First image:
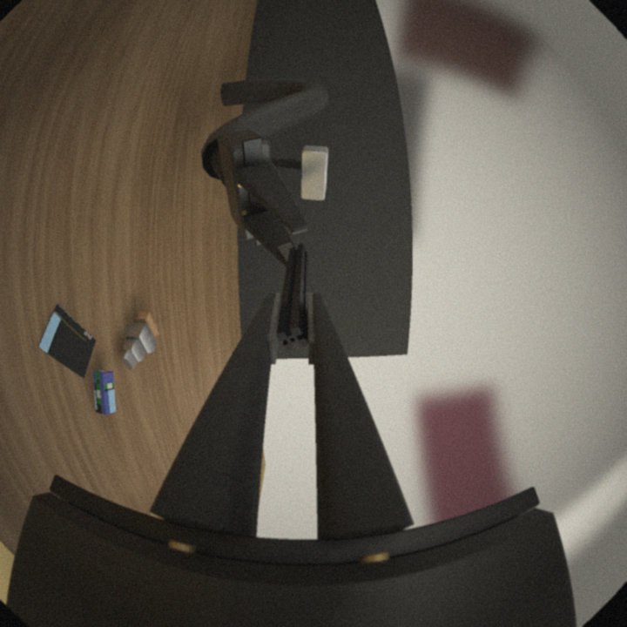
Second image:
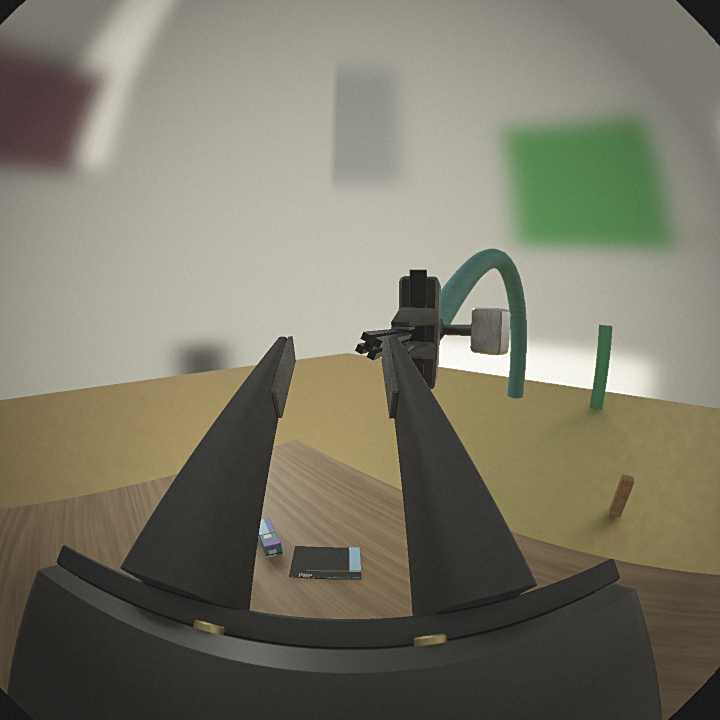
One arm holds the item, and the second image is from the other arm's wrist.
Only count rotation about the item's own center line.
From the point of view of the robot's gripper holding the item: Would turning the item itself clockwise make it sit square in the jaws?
yes

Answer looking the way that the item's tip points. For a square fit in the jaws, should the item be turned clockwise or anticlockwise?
clockwise
